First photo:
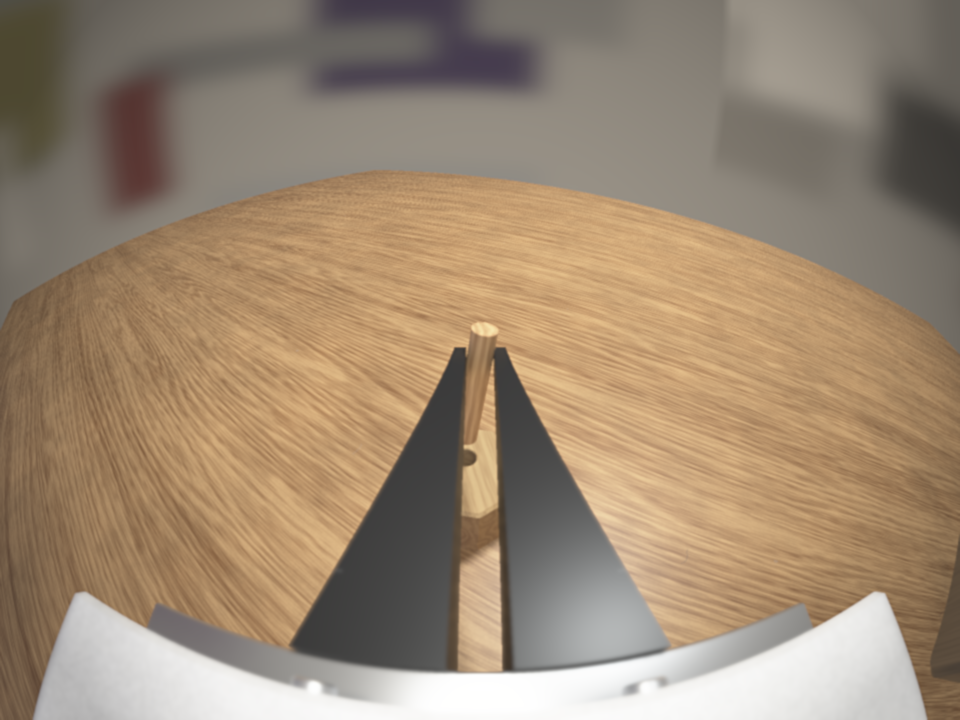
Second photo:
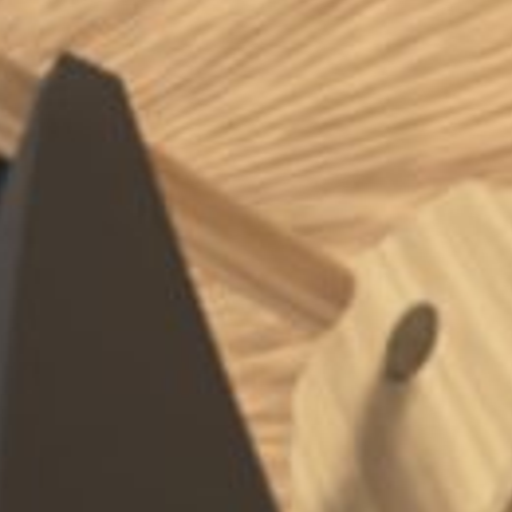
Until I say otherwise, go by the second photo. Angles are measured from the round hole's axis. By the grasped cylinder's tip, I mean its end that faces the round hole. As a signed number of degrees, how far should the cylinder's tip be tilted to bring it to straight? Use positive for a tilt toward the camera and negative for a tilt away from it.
+3°
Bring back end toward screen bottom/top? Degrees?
Toward screen bottom, 5°
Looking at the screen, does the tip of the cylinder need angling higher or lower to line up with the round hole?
Higher
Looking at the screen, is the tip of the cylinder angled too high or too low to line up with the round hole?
Too low
